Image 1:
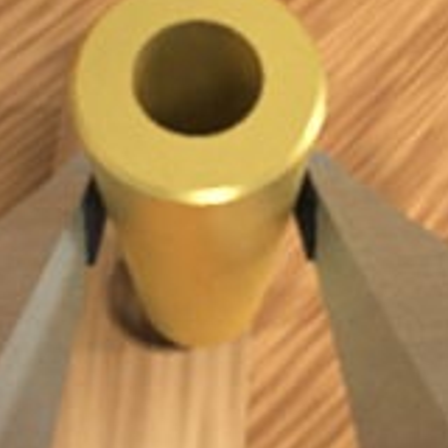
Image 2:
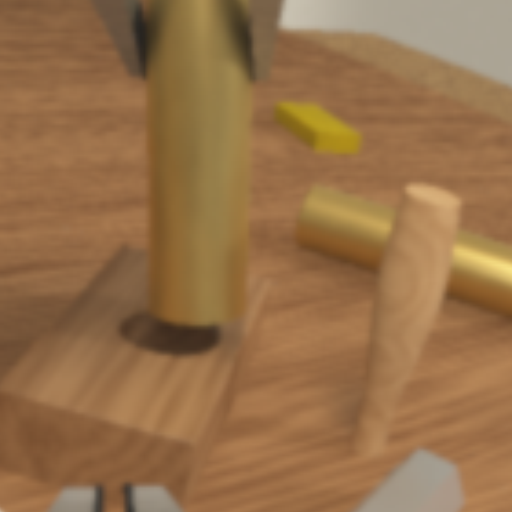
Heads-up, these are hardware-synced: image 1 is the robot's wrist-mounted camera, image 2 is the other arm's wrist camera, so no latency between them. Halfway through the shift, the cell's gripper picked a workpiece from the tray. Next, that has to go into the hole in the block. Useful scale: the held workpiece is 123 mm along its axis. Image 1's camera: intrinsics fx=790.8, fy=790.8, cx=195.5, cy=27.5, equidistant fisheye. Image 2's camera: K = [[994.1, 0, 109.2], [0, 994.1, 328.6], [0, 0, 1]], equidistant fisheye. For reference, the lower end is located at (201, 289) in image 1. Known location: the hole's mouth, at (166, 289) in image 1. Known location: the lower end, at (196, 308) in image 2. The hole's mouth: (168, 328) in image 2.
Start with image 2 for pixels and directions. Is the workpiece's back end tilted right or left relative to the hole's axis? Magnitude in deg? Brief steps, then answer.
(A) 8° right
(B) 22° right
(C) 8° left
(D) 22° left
Lower end at (196, 308)
50 mm back along its center line: (198, 157)
If it were straight, that would be at (220, 163)
The difference has a component of 22.2 px left
At about 3.22 px/mm, that's 22.2 / 3.22 = 6.9 mm
Its back end leans asin(6.9 / 50) = 8° that way, so its lower end points right
So: C
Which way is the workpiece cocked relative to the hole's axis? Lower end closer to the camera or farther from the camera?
closer
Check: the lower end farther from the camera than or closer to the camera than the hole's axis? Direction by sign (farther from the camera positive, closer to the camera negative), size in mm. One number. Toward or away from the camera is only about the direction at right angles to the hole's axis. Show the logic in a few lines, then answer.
Lower end at (196, 308), hole at (168, 328)
Gap along the axis ≈ 10.2 mm
Pushed straight in, it lands at (192, 335)
Its miss has a component of 2.5 px closer to the camera
Scale that way ≈ 1.38 px/mm
Offset = 2.5 / 1.38 = 1.8 mm
So: -1.8
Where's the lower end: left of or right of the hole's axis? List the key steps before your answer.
Lower end at (196, 308), hole at (168, 328)
Gap along the axis ≈ 10.2 mm
Pushed straight in, it lands at (192, 335)
Its miss has a component of 24.7 px right
Scale that way ≈ 3.0 px/mm
Offset = 24.7 / 3.0 = 8.2 mm
So: right
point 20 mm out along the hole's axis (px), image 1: (174, 280)
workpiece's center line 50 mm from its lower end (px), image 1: (200, 238)
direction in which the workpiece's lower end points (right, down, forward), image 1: [0.01, 0.52, 0.85]
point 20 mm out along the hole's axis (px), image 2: (176, 274)
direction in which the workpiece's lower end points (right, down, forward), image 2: [0.01, 0.94, 0.34]
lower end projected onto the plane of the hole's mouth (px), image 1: (196, 293)
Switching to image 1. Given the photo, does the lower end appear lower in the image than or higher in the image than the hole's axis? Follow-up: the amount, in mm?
lower, 0.9 mm
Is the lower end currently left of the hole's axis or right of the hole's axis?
right
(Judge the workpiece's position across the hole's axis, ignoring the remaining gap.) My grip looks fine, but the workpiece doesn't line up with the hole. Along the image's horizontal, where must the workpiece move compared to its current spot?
To the left of it.
